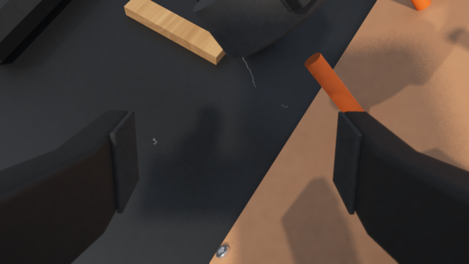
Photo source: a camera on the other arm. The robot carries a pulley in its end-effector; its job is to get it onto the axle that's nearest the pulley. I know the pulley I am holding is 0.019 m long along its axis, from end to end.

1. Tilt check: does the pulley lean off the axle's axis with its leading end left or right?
left
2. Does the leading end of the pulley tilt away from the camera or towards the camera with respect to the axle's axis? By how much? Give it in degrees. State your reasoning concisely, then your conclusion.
If it were straight, the pulley would be seen about 75° from end-on
It's seen about 76° from end-on
Its rear end leans 76 - 75 = 1° away from the camera, so its leading end points towards the camera
=> 1° towards
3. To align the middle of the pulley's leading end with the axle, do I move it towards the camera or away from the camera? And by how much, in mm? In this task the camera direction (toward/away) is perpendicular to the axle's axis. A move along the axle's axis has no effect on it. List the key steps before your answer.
Leading end at (281, 16), axle at (312, 59)
Gap along the axis ≈ 20.1 mm
Pushed straight on, it lands at (315, 61)
Its miss has a component of 3.8 px towards the camera
Scale that way ≈ 1.05 px/mm
Offset = 3.8 / 1.05 = 3.6 mm
=> 3.6 mm away
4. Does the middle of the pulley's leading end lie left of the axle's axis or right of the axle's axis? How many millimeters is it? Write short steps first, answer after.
Leading end at (281, 16), axle at (312, 59)
Gap along the axis ≈ 20.1 mm
Pushed straight on, it lands at (315, 61)
Its miss has a component of 1.4 px right
Scale that way ≈ 2.93 px/mm
Offset = 1.4 / 2.93 = 0.5 mm
=> 0.5 mm right
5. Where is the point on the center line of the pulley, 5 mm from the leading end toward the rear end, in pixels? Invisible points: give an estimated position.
(272, 4)
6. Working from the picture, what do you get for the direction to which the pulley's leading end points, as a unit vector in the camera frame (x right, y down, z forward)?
[0.59, 0.71, 0.37]
